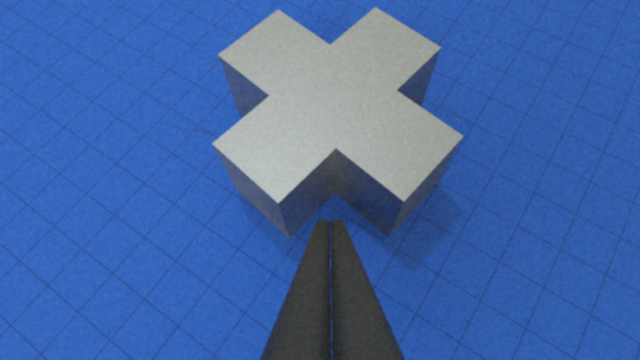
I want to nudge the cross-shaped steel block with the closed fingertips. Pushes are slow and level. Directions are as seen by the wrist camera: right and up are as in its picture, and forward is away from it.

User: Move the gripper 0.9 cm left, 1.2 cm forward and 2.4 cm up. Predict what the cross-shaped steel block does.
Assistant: It slides, and turns clockwise by about 15° (seen from above).
